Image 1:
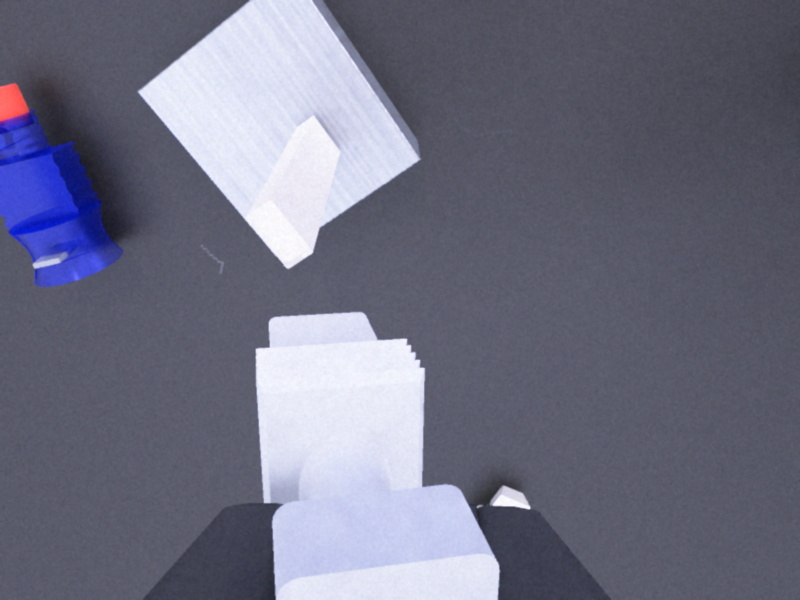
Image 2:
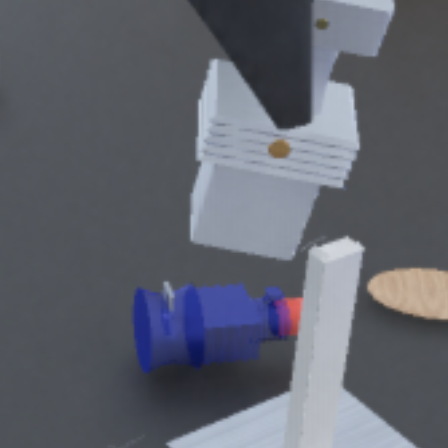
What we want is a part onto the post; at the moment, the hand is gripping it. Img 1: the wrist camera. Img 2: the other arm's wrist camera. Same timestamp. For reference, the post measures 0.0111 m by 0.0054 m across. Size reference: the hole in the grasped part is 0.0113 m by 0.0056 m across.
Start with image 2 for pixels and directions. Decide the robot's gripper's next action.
Swing the part's rear end 10° left and 10° away from the camera, pivoting on its leading end. Twist it 36° counterclockwise, as seen from its rear end. Shift the part 20 mm right and 10 mm away from the camera. Then push it straight on.

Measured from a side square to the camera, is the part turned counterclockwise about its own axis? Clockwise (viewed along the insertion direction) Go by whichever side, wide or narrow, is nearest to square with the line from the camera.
Yes

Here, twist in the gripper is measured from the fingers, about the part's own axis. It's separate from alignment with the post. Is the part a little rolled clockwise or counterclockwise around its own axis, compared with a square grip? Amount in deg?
Counterclockwise, 1°
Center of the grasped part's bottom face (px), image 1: (319, 374)
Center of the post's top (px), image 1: (278, 238)
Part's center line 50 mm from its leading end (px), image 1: (367, 581)
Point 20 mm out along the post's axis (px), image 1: (255, 292)
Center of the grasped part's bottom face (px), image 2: (241, 226)
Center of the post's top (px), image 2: (336, 245)
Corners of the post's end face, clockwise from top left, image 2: (311, 246), (347, 233), (361, 243), (325, 256)
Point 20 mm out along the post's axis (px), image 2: (348, 163)
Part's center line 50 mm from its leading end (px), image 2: (308, 29)
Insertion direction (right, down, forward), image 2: [-0.05, 0.88, 0.48]
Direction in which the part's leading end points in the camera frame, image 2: [-0.19, 0.75, 0.63]
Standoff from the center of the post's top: 7 mm
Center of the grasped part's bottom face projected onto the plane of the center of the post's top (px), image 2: (238, 256)
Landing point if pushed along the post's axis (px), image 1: (323, 352)
